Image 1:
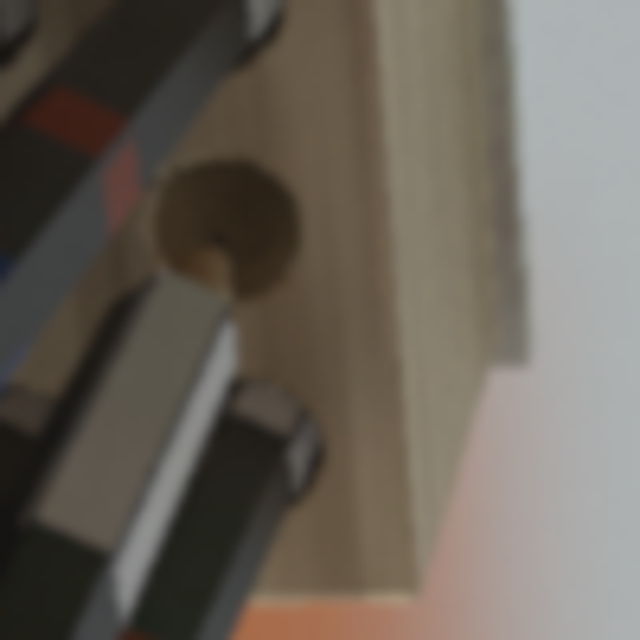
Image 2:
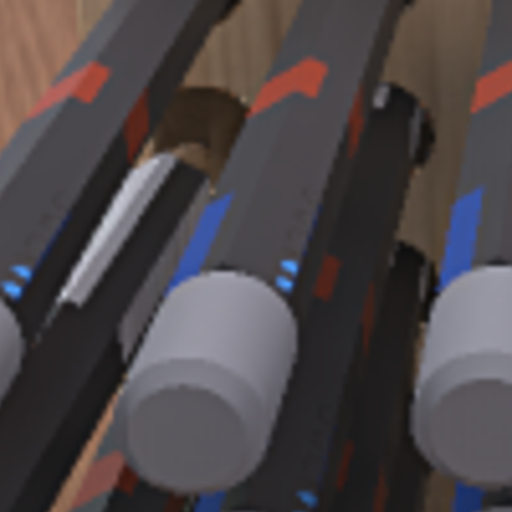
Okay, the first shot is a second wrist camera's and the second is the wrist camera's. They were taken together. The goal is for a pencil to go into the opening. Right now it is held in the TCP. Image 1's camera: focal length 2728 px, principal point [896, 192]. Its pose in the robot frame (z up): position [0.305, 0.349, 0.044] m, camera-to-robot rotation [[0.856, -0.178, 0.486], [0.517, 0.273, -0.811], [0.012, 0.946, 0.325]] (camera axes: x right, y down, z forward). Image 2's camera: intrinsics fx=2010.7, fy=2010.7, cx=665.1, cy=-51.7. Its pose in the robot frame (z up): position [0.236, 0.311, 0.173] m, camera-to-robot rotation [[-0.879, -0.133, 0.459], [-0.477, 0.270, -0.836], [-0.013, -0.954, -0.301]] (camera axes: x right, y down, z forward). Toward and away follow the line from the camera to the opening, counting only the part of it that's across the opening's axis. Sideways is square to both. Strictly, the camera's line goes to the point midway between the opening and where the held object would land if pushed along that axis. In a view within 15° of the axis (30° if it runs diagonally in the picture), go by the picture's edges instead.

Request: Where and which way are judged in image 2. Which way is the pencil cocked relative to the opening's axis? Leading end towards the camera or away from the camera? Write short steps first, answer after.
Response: Leading end at [203, 143]
50 mm back along its center line: [41, 399]
If it were straight, that would be at [51, 443]
The difference has a component of 35.4 px towards the camera
At about 13.42 px/mm, that's 35.4 / 13.42 = 2.6 mm
Its rear end leans asin(2.6 / 50) = 3° that way, so its leading end points away from the camera
=> away

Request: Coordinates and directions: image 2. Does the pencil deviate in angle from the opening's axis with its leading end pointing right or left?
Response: right
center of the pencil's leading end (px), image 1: [217, 240]
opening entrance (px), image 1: [225, 230]
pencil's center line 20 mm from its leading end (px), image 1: [148, 381]
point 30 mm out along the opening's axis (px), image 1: [110, 417]
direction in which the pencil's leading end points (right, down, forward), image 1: [-0.03, -0.39, 0.92]
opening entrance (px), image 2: [204, 138]
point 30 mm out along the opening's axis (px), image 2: [126, 292]
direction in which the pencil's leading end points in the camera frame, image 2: [-0.01, -0.24, 0.97]
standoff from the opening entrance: 1.6 mm
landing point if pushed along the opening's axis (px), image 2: [206, 136]
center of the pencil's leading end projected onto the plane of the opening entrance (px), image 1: [222, 232]
